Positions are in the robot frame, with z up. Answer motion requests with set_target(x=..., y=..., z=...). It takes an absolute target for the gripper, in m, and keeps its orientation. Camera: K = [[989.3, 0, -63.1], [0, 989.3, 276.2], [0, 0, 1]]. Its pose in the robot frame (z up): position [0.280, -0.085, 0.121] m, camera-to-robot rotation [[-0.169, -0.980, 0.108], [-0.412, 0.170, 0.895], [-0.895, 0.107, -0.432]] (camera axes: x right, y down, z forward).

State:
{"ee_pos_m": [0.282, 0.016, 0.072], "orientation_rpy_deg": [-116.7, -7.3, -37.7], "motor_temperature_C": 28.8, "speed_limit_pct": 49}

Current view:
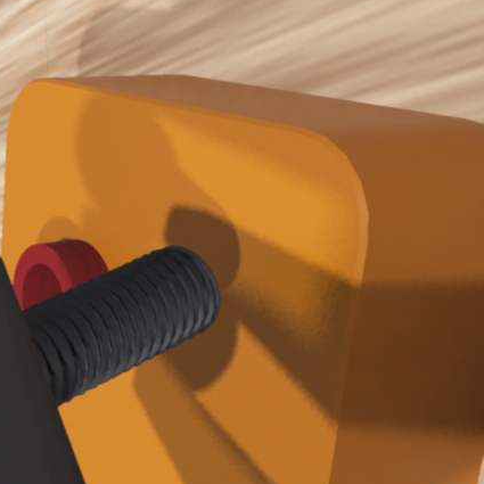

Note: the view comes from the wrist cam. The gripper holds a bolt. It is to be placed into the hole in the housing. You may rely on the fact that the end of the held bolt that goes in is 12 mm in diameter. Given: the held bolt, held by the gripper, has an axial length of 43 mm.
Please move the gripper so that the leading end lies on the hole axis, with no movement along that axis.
set_target(x=0.285, y=0.053, z=0.072)
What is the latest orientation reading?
[-116.7, -7.3, -37.7]
